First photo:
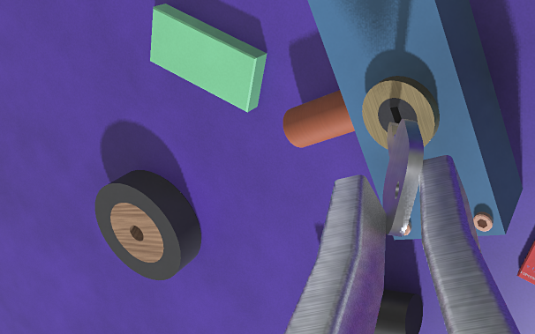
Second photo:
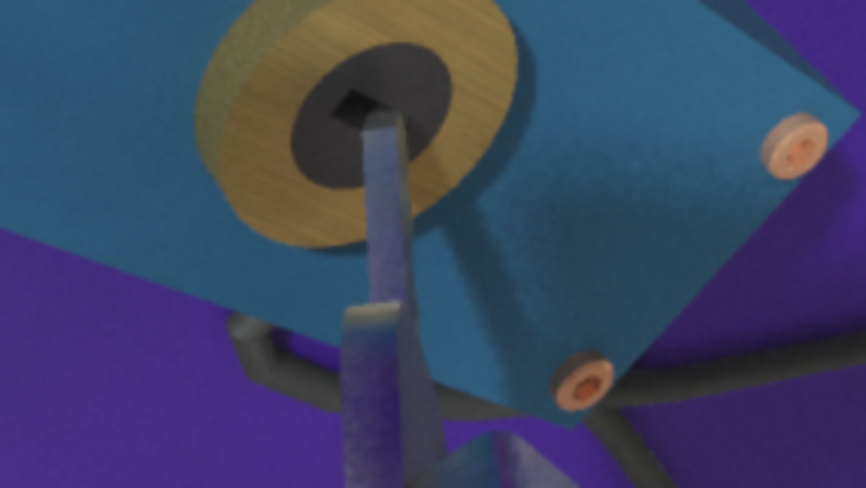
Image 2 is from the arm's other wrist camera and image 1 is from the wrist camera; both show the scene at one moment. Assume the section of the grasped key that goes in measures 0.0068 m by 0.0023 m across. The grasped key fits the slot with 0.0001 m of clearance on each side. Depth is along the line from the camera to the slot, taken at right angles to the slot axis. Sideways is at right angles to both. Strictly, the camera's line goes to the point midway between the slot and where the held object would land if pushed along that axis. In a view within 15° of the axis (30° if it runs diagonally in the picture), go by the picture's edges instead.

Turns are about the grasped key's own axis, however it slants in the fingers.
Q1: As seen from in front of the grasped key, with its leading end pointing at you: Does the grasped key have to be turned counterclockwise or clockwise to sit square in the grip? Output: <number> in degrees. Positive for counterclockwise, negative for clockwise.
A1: -31
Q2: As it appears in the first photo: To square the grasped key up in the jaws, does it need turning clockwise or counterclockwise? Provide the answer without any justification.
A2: counterclockwise
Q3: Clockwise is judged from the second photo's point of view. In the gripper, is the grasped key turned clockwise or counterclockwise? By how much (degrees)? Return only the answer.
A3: clockwise, 31°
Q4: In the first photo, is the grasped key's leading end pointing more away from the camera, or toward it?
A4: away
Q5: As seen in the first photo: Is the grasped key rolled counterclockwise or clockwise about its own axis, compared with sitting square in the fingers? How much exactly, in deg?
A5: clockwise, 31°
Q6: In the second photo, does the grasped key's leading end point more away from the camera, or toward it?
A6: away
